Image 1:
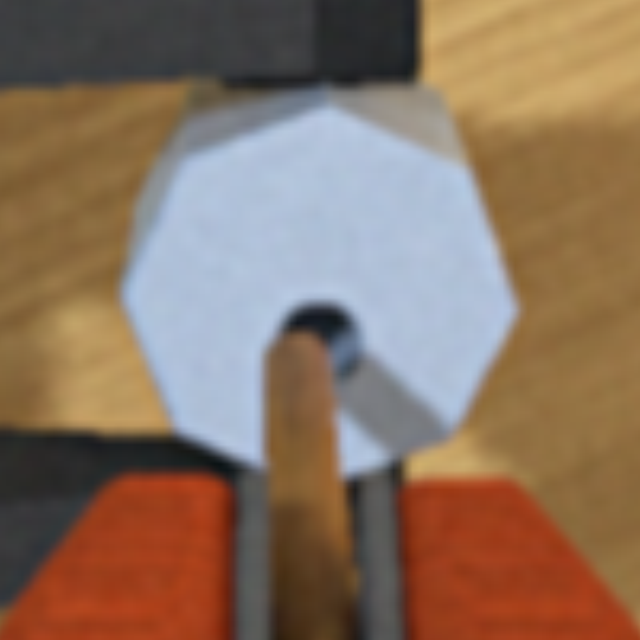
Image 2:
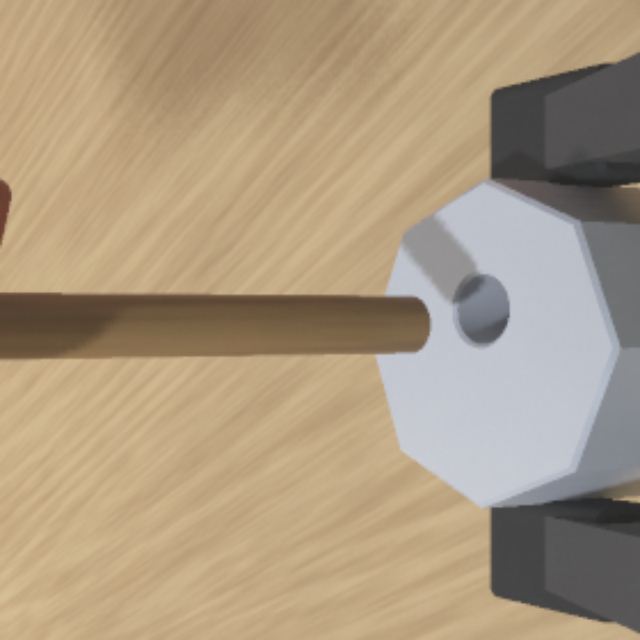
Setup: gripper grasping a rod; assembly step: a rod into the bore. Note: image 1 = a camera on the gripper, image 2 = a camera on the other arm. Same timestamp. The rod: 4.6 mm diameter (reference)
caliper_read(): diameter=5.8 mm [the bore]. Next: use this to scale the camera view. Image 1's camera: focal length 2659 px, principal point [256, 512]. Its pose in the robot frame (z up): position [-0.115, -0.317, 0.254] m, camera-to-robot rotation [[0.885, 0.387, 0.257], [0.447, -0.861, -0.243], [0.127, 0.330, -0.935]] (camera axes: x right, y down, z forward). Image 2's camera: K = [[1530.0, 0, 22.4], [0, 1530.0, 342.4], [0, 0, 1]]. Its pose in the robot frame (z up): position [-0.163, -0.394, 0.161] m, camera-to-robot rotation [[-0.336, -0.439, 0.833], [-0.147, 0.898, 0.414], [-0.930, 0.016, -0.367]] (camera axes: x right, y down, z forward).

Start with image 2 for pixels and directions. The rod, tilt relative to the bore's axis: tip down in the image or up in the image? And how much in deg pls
up, 0.3 degrees
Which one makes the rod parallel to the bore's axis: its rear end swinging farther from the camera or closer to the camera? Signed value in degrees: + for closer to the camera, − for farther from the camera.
0.3
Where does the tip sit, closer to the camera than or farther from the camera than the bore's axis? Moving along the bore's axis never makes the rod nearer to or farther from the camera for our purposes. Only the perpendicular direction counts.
closer
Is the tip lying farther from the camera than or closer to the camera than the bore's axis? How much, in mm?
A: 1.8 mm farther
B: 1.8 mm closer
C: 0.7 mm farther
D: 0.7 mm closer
B
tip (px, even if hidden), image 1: [295, 362]
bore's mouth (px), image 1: [319, 344]
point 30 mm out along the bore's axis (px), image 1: [330, 490]
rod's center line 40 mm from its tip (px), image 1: [311, 583]
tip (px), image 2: [416, 324]
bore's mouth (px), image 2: [480, 309]
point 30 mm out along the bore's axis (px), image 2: [181, 306]
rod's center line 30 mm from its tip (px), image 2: [91, 326]
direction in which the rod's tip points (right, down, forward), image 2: [0.88, -0.01, 0.48]
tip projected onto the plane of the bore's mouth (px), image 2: [496, 324]
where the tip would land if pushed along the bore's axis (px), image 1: [294, 325]
